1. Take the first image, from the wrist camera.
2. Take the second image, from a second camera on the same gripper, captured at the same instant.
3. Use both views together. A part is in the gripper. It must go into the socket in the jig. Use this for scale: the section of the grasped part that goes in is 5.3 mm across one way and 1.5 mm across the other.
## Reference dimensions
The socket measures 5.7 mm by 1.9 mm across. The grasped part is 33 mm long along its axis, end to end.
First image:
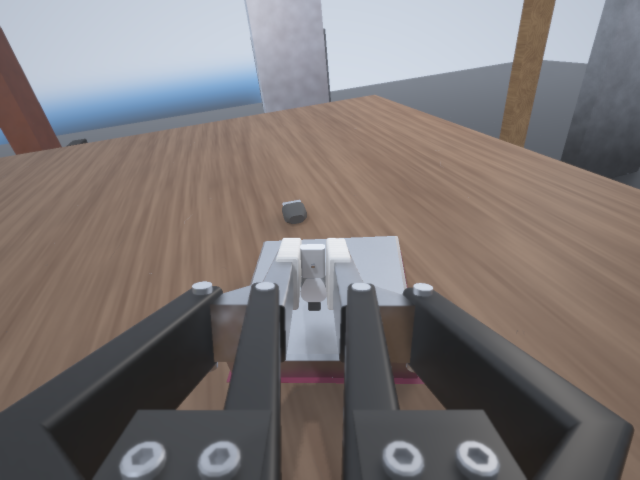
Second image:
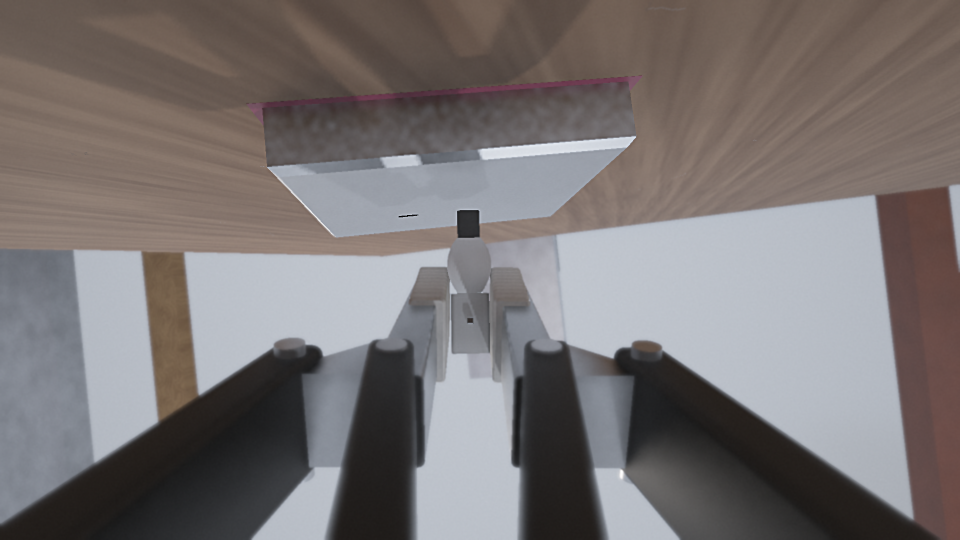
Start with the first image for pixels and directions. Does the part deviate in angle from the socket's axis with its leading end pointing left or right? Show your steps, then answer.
Leading end at (314, 309)
30 mm back along its center line: (312, 253)
If it were straight, that would be at (304, 253)
The difference has a component of 7.9 px right
At about 2.77 px/mm, that's 7.9 / 2.77 = 2.9 mm
Its back end leans asin(2.9 / 30) = 6° that way, so its leading end points left
=> left
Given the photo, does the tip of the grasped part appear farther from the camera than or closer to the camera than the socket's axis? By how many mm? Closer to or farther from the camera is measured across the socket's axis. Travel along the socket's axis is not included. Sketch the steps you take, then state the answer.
The first image: leading end at (314, 309), socket at (349, 266)
The second image: leading end at (468, 210), socket at (408, 215)
Let g be the gap along the axis, d the offset away from the first image's camera, and s the offset to the right in the first image
s ≈ -18.1 mm
In the first image it looks -16.7 mm out along the axis: 0.75 g + 0.66 d + 0.05 s = -16.7
In the second image it looks 0.1 mm out along the axis: 0.98 g + 0.2 d + 0.03 s = 0.1
Solving: g = 7.2 mm, d = -32.1 mm
=> closer, 32.1 mm
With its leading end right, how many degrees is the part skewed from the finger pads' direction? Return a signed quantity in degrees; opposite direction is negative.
2
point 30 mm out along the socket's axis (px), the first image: (346, 216)
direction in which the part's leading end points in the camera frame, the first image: [0.01, 0.80, 0.61]
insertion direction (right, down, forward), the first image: [0.11, 0.79, 0.60]
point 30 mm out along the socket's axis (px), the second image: (419, 318)
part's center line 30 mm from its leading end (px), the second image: (470, 339)
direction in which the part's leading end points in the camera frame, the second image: [-0.02, -0.99, 0.10]
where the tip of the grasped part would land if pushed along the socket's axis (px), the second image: (464, 181)
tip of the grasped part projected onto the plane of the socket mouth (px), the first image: (316, 320)
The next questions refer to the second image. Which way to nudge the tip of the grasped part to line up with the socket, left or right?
left
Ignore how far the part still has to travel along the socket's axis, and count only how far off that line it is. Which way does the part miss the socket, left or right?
right
